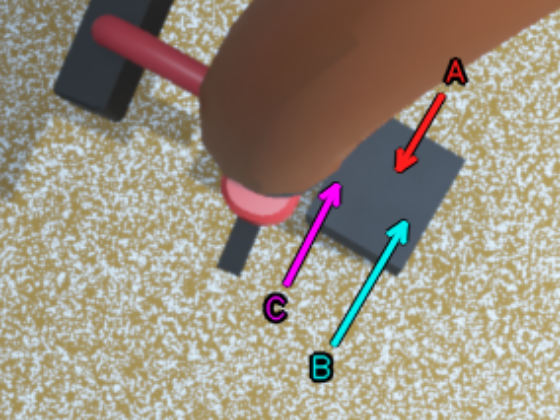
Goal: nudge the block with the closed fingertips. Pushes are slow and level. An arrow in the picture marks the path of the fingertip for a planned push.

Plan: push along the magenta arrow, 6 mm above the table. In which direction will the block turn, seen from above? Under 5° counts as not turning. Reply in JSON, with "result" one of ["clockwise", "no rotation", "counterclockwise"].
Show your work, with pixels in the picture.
The push goes from (286, 283) to (336, 186).
In the picture, it goes mostly up.
The center of mass is at (383, 193). Projected to the push's height, it's at (382, 198).
The push's line passes left of the center of mass.
Pushing up, left of the center of mass, turns it clockwise.
Answer: {"result": "clockwise"}
